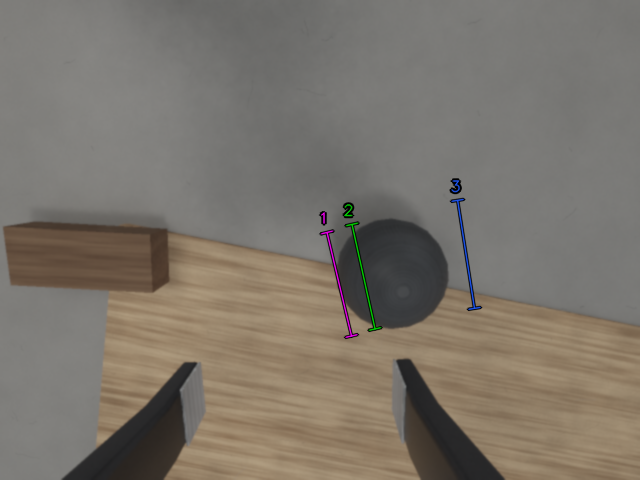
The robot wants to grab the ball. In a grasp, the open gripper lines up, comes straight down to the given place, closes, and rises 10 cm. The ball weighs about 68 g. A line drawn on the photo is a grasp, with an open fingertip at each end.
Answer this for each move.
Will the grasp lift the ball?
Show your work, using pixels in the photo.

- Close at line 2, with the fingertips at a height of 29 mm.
Open fingertips: (351, 224) and (375, 328)
Way in: clear.
The fingers overlap it by 31 mm from their tips.
Width at the pads: 58 mm
Once gripped, the pads press on it about 10° from head-on.
Weight: about 68 g
Center of mass: (390, 272), 15 mm horizontally from the middle of where it's gripped
The pads can hold that.
Answer: Yes
